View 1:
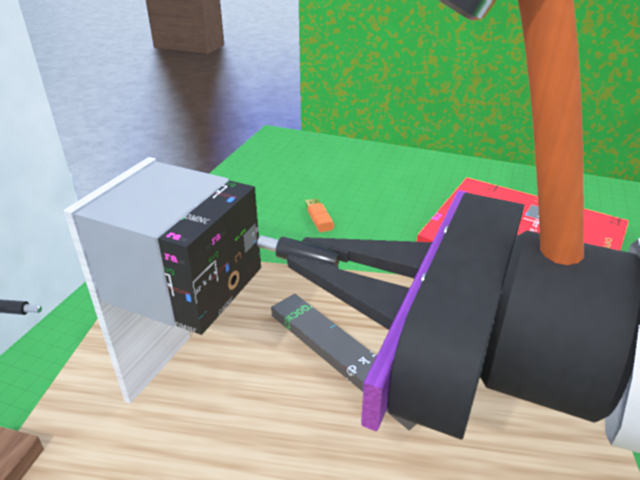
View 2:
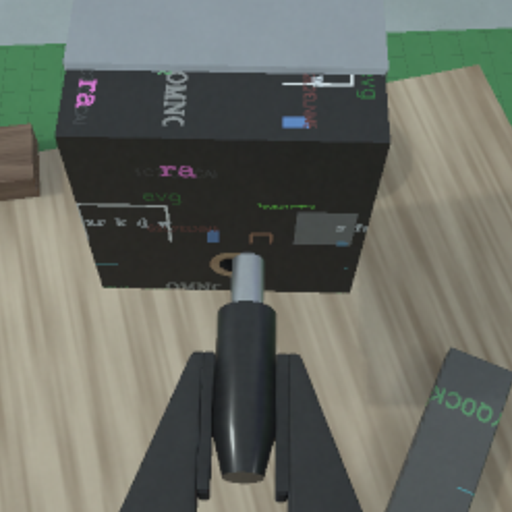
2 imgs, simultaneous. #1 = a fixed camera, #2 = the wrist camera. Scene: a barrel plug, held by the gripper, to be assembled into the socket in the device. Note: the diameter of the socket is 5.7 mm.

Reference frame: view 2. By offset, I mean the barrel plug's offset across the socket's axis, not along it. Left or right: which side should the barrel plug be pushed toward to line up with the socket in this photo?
left

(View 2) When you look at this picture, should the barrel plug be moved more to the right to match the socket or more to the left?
left

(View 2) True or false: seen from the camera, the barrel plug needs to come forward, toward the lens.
False

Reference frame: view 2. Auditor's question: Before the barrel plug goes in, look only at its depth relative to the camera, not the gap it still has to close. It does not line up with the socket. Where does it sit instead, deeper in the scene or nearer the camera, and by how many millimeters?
Nearer the camera, 25 mm

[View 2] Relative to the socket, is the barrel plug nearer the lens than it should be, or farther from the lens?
Nearer
